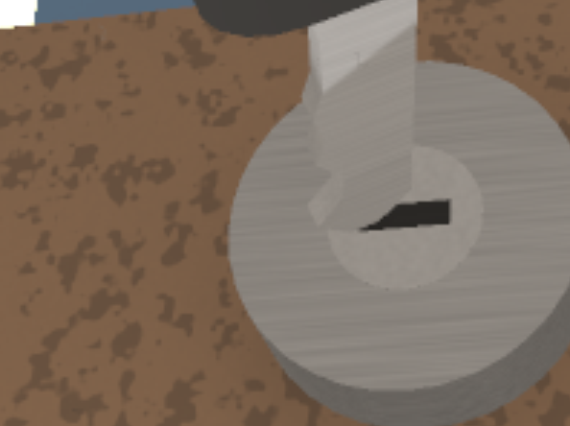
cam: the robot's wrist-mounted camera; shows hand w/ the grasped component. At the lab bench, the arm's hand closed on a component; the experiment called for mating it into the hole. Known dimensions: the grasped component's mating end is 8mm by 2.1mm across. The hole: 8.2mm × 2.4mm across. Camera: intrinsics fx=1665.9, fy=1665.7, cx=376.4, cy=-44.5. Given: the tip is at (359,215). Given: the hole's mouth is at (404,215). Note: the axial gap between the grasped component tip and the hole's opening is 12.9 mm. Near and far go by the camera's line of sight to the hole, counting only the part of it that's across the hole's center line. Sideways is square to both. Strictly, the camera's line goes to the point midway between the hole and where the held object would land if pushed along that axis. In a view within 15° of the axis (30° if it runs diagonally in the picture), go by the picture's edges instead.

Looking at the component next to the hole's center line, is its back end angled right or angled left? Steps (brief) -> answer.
Tip at (359,215)
20 mm back along its center line: (356,82)
If it were straight, that would be at (302,86)
The difference has a component of 52.0 px right
At about 14.34 px/mm, that's 52.0 / 14.34 = 3.6 mm
Its back end leans asin(3.6 / 20) = 10° that way, so its tip points left
Answer: right
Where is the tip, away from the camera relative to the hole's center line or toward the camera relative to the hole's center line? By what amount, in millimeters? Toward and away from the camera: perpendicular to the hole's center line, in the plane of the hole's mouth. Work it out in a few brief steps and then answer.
Tip at (359,215), hole at (404,215)
Gap along the axis ≈ 12.9 mm
Pushed straight in, it lands at (389,284)
Its miss has a component of 57.2 px toward the camera
Scale that way ≈ 10.34 px/mm
Offset = 57.2 / 10.34 = 5.5 mm
Answer: 5.5 mm toward
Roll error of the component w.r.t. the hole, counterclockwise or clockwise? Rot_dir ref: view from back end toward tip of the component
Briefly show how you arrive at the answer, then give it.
Across its tip, its midline runs from (345,221) to (373,210)
Matched to the hole, that would run from (344,215) to (374,215)
So it's rolled about 24° counterclockwise
Answer: counterclockwise
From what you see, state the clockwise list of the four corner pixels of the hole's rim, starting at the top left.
(358,207), (450,199), (451,223), (358,232)
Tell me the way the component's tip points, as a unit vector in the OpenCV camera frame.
[0.00, 0.59, 0.81]
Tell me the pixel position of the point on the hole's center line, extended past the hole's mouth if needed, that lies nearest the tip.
(376,143)
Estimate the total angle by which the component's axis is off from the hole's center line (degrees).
11
